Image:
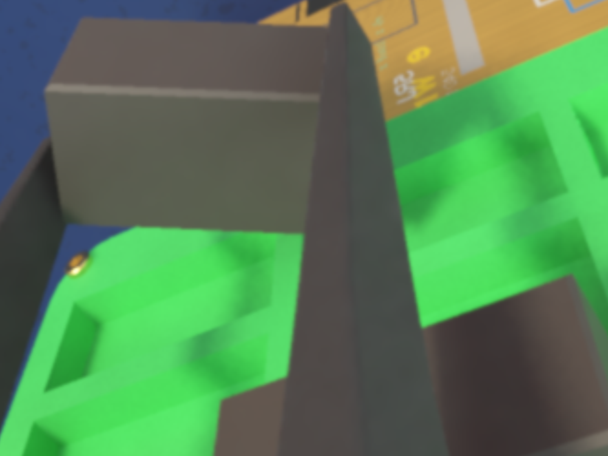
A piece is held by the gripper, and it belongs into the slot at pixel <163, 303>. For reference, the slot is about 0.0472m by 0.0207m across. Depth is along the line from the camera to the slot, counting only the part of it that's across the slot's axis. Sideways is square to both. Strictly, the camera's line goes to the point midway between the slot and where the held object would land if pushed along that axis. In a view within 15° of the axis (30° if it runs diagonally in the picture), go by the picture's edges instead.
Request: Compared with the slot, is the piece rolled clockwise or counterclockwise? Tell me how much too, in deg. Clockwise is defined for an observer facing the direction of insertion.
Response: Clockwise, 1°
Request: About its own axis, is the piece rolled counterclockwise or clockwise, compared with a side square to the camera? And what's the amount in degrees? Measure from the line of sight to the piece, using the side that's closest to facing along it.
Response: Clockwise, 9°
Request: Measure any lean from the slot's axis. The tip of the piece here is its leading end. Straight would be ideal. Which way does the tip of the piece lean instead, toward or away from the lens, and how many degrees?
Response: Away from the lens, 19°
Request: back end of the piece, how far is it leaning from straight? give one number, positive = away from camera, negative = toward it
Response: -19°
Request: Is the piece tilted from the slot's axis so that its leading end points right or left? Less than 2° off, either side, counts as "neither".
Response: Left
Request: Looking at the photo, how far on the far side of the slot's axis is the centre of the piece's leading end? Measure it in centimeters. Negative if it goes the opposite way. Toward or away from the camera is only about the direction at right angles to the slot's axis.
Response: -1.57
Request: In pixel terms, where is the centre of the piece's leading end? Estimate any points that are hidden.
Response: (218, 189)
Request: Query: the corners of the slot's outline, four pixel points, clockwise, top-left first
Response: (74, 301), (277, 217), (270, 306), (43, 393)
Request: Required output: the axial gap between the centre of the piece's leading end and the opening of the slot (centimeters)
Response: 1.99 cm
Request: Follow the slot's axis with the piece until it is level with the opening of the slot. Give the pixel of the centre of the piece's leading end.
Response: (277, 269)
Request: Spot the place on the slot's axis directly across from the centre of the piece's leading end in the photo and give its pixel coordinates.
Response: (101, 229)
